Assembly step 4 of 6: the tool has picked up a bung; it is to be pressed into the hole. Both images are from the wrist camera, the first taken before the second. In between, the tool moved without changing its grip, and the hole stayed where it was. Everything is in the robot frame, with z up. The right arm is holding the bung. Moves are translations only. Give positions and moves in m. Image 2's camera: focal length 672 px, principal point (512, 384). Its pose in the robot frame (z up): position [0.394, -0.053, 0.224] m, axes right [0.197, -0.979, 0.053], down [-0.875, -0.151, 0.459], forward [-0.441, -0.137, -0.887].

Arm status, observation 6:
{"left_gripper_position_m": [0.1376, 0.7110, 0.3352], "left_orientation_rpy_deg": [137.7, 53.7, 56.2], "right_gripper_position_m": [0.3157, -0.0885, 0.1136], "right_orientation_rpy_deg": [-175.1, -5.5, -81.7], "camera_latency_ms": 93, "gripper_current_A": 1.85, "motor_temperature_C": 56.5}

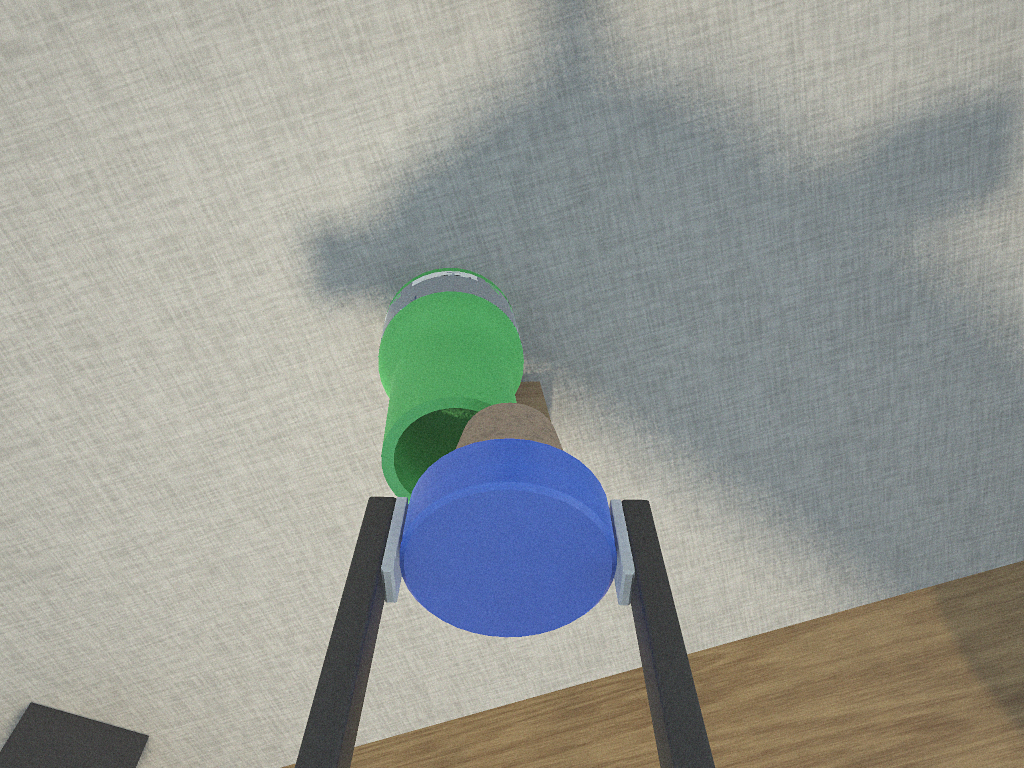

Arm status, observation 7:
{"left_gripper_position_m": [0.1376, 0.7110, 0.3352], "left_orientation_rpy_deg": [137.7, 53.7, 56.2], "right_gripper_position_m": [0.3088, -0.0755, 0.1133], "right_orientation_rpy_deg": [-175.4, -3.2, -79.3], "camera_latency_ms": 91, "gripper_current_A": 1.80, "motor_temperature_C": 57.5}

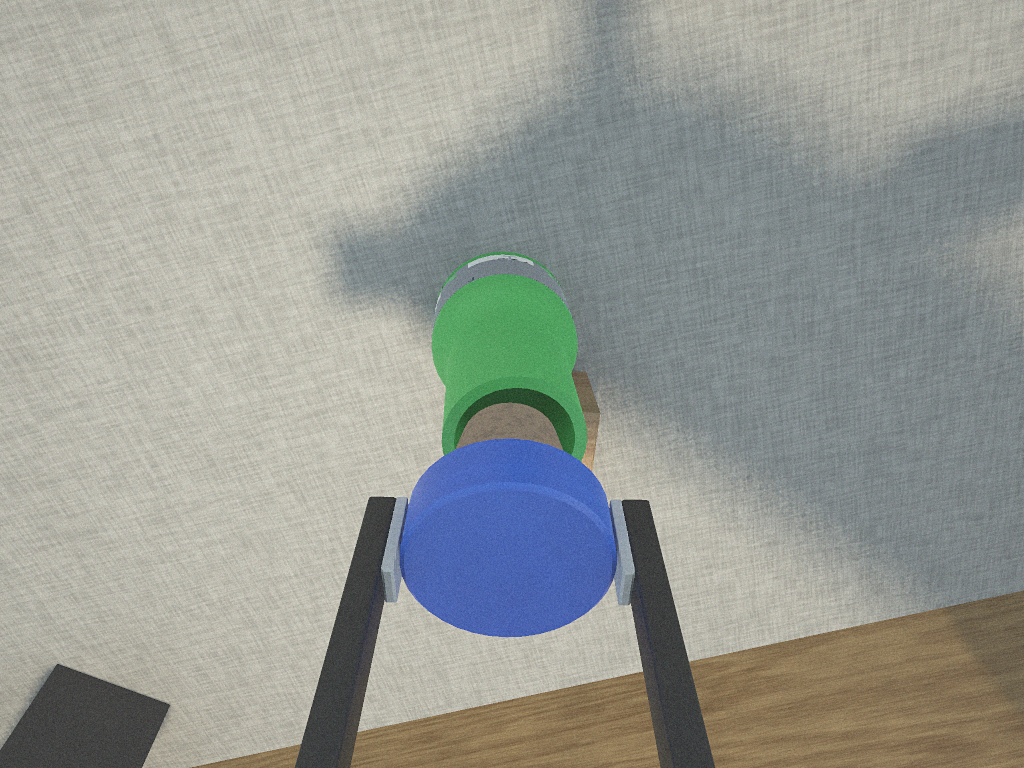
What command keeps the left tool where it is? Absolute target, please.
[0.1376, 0.7110, 0.3352]

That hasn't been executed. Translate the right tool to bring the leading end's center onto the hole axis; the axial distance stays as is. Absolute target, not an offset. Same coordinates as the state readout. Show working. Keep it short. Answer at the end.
Now at [0.3088, -0.0755, 0.1133]
Move by [-0.0025, -0.0021, 0.0000]
x: 0.3088 - 0.0025 = 0.3063
y: -0.0755 - 0.0021 = -0.0776
z: 0.1133 + 0.0000 = 0.1133
So: [0.3063, -0.0776, 0.1133]
